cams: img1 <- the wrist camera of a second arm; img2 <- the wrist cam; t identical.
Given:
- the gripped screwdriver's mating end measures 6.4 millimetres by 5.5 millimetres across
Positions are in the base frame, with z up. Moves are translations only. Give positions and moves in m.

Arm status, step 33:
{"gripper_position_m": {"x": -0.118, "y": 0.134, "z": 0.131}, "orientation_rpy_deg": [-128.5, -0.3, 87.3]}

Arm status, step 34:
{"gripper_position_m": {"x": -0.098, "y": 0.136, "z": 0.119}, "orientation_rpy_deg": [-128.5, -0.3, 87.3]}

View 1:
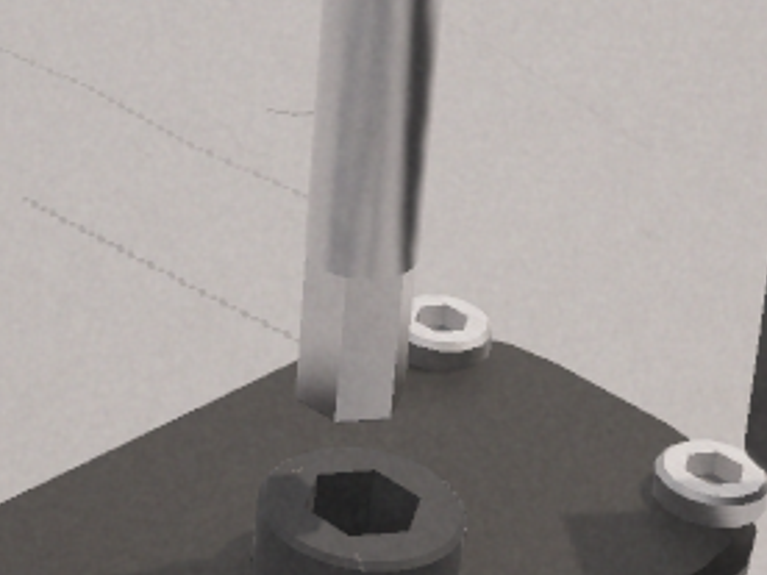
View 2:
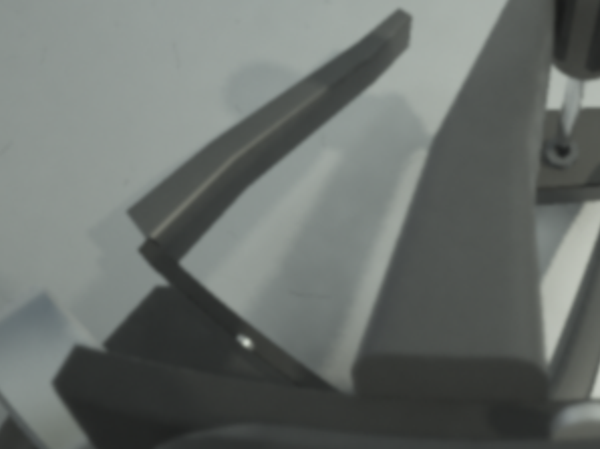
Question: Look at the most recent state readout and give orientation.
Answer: [-128.5, -0.3, 87.3]
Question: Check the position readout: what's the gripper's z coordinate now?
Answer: 0.119
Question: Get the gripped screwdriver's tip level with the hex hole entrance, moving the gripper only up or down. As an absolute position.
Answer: {"x": -0.098, "y": 0.136, "z": 0.113}
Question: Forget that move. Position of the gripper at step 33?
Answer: {"x": -0.118, "y": 0.134, "z": 0.131}
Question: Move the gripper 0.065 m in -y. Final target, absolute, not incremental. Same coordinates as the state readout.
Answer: {"x": -0.098, "y": 0.071, "z": 0.119}
